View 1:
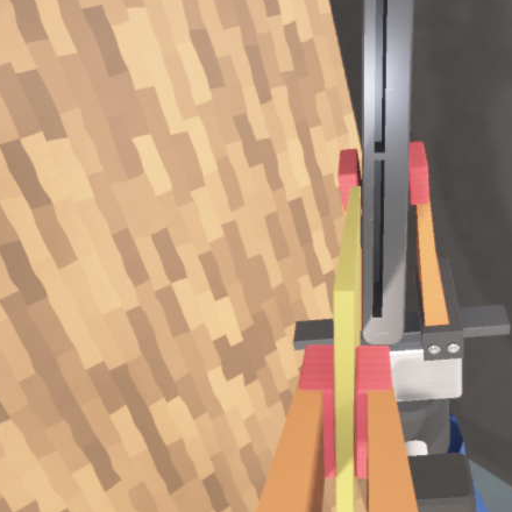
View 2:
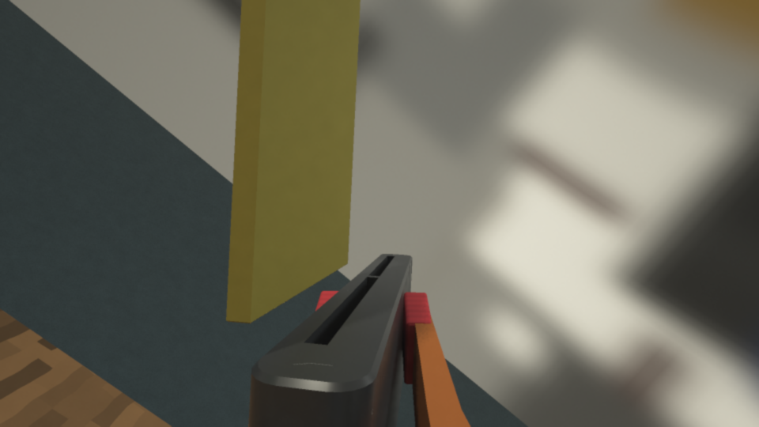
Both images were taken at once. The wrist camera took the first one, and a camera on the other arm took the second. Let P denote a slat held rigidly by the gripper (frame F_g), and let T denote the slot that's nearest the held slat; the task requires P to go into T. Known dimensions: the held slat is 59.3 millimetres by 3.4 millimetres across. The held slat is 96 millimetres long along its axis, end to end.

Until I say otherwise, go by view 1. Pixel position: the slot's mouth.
(378, 242)
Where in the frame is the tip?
(355, 267)
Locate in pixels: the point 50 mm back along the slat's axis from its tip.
(351, 330)
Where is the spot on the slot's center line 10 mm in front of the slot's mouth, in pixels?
(379, 250)
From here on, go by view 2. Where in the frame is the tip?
(310, 281)
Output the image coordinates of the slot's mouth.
(354, 298)
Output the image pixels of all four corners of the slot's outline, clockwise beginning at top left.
(367, 276), (378, 277), (327, 345), (303, 342)
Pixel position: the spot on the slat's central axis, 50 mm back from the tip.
(321, 49)
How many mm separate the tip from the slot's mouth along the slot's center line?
4.8 mm
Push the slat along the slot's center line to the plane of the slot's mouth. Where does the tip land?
(309, 304)
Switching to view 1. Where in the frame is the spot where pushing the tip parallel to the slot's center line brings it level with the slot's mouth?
(355, 263)
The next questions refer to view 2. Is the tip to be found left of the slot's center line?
Yes
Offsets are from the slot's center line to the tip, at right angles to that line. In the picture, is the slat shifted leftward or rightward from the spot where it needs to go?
It's shifted leftward.
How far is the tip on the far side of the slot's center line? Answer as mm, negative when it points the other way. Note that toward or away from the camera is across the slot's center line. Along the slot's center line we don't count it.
-6.0
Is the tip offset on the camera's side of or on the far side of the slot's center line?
Camera's side
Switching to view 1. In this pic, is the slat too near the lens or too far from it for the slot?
Too far
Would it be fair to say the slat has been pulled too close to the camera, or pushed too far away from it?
pushed
